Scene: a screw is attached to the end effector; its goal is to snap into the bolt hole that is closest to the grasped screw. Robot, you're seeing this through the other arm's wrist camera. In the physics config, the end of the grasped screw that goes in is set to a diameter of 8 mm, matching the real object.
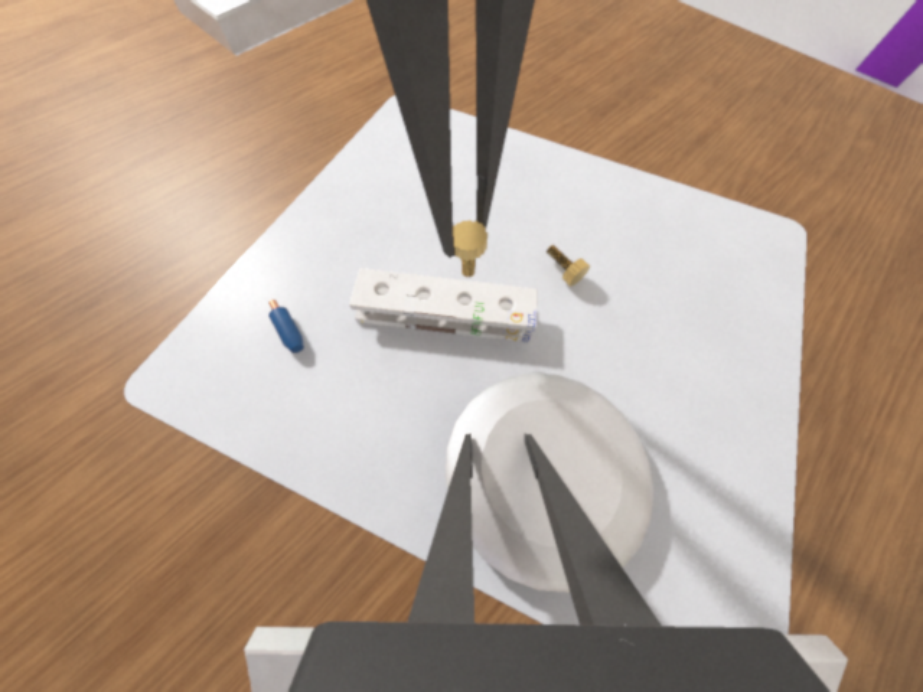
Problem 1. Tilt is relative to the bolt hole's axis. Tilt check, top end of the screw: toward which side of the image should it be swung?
Right
